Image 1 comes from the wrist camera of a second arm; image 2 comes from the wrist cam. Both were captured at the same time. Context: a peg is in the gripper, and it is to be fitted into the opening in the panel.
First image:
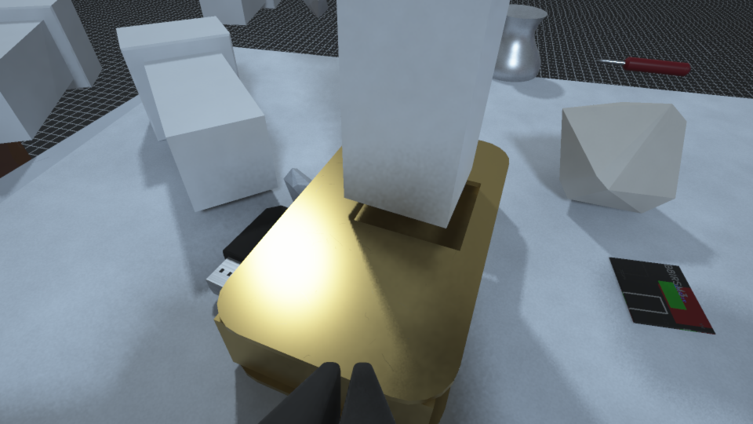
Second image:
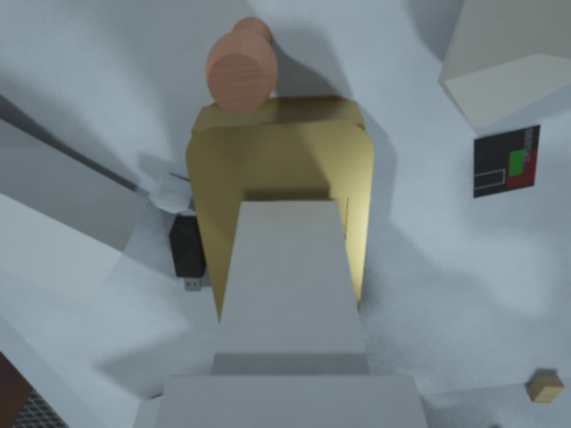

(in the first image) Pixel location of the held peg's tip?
(411, 182)
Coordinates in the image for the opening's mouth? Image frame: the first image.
(420, 200)
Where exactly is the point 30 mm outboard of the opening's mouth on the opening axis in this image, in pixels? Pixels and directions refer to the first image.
(429, 127)
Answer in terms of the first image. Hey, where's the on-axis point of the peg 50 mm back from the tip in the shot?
(426, 38)
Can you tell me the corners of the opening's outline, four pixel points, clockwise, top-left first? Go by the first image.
(389, 160), (481, 183), (460, 251), (351, 219)
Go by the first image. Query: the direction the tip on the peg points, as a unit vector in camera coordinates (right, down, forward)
[-0.03, 0.75, 0.66]
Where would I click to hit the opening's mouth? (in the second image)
(300, 236)
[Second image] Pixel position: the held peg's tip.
(289, 239)
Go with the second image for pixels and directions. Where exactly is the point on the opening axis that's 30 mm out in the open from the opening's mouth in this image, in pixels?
(303, 289)
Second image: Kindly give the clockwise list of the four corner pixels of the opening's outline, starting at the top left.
(251, 200), (348, 197), (344, 268), (259, 271)
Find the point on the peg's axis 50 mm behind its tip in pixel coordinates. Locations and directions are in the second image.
(290, 341)
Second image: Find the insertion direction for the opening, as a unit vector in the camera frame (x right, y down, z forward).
[0.00, -0.58, 0.82]
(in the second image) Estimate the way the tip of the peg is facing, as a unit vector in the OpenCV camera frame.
[0.01, -0.56, 0.83]
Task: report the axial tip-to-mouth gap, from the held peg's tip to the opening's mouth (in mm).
4.7 mm
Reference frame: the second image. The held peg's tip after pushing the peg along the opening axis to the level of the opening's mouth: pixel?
(289, 231)
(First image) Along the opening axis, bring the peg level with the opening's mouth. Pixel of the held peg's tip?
(410, 192)
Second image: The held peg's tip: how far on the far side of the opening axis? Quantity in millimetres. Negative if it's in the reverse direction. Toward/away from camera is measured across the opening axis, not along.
-2.8
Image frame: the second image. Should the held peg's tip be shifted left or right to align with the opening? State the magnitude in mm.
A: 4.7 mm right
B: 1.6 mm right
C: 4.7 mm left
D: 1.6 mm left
A
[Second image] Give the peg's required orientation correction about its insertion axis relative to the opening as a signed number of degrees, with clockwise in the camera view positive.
-2°
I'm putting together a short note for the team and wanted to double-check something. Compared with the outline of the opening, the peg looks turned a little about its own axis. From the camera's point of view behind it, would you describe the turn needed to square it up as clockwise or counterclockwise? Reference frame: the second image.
Counterclockwise
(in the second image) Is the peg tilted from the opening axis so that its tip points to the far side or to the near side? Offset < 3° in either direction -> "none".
none
